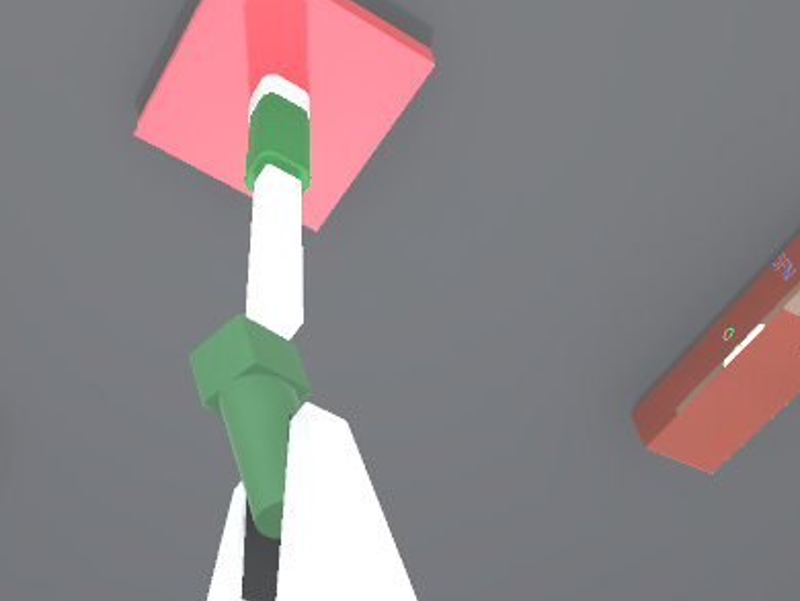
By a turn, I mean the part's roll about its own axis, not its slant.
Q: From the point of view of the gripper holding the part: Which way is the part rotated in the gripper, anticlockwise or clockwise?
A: clockwise
